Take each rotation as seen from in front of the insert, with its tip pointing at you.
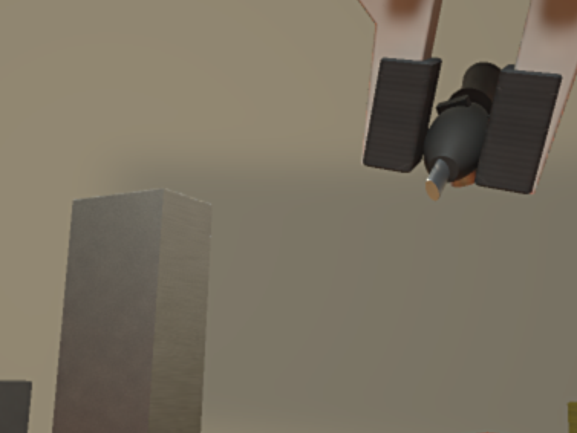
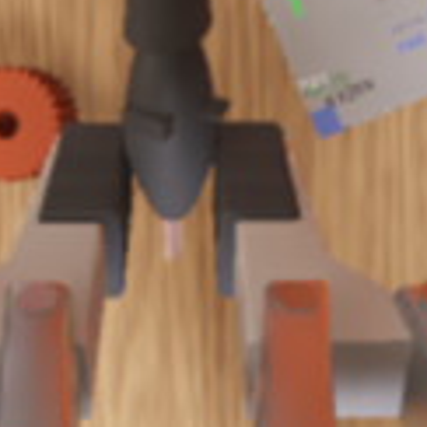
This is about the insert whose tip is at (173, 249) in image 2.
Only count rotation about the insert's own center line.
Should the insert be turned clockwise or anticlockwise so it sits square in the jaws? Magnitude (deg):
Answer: 26.8 degrees clockwise

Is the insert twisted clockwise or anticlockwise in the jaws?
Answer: Anticlockwise
